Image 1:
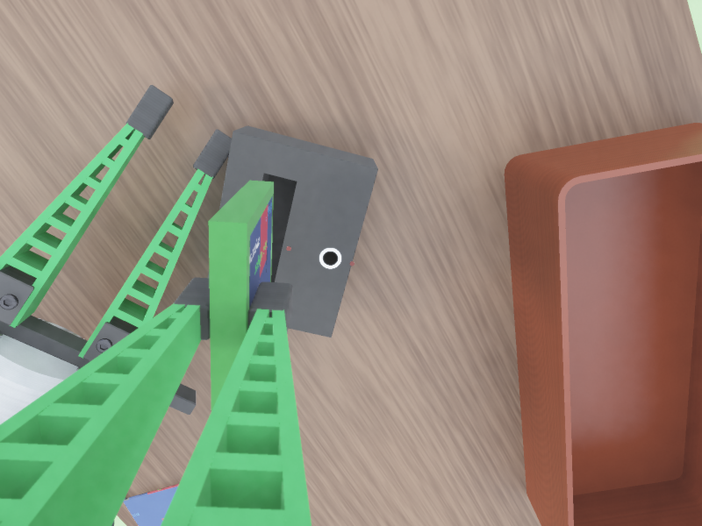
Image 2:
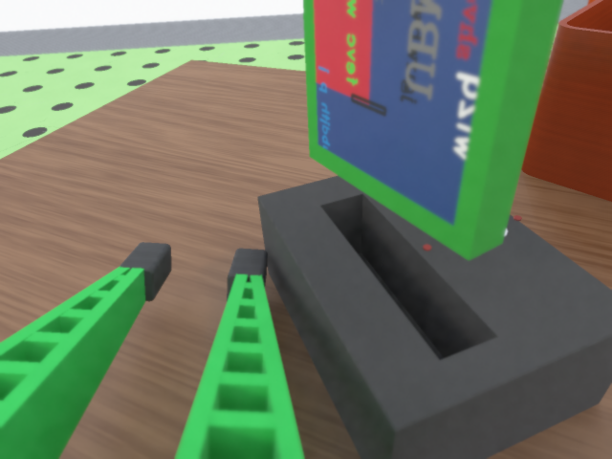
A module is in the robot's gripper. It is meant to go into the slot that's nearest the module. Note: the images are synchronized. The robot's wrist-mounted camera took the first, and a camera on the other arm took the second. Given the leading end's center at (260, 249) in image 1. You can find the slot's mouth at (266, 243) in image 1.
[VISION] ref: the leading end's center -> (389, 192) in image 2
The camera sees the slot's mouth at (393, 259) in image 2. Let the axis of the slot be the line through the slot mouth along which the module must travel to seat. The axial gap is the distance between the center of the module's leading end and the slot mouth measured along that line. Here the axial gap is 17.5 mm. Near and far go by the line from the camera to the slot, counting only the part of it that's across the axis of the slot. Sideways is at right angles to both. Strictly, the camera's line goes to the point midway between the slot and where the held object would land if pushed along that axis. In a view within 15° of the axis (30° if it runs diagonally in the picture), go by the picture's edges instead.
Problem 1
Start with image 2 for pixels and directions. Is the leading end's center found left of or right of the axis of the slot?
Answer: left

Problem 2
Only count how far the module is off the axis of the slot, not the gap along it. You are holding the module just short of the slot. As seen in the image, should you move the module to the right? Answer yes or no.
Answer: Yes

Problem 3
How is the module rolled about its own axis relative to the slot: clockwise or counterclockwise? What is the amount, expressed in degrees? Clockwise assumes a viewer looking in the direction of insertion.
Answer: 10° counterclockwise

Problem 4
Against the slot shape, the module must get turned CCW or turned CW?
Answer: CW

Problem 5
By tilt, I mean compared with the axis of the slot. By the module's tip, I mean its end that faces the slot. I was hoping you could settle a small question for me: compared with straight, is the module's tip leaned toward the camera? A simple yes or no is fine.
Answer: Yes

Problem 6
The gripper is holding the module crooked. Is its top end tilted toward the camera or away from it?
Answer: away

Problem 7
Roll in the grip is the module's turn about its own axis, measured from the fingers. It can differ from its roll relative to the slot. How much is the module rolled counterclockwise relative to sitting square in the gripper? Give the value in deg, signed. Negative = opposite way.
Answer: 0

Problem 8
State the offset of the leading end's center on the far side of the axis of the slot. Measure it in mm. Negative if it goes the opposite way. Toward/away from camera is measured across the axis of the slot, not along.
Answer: 2.2

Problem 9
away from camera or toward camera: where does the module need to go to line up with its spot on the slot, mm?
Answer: toward camera, 2.2 mm
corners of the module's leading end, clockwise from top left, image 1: (249, 180), (273, 181), (270, 312), (248, 311)
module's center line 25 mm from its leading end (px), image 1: (251, 270)
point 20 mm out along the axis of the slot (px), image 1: (259, 258)
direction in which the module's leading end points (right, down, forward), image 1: [-0.06, -0.30, 0.95]
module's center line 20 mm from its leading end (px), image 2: (395, 104)
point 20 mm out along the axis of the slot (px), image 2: (398, 189)
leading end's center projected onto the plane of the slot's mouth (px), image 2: (385, 252)
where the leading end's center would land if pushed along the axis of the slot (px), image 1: (266, 236)
